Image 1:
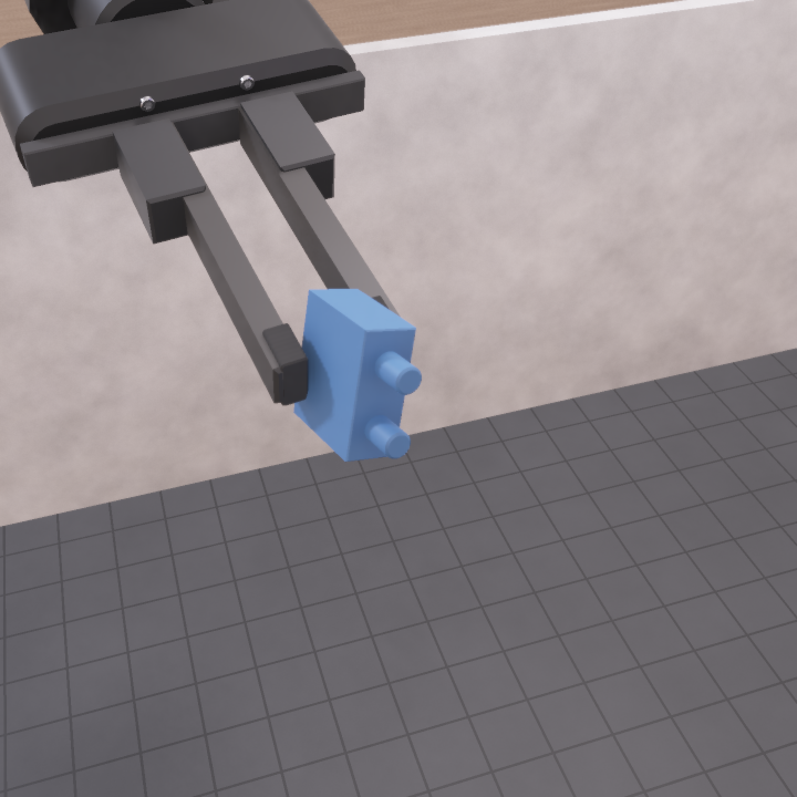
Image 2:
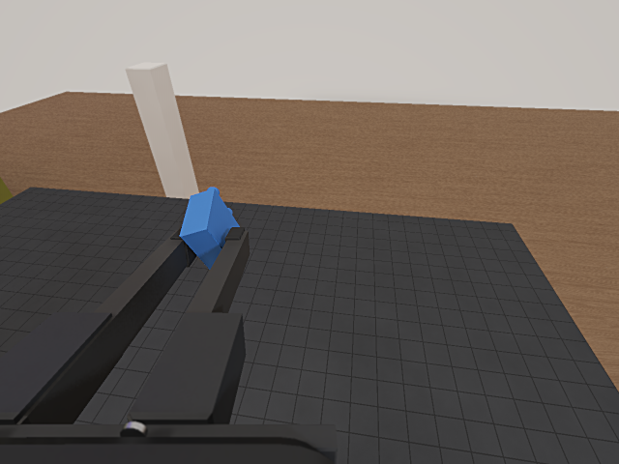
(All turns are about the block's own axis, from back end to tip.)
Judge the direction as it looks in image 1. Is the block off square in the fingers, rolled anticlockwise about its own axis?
No
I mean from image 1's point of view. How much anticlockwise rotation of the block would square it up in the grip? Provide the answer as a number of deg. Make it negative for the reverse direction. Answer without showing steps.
+17.1
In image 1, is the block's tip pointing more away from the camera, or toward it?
Toward
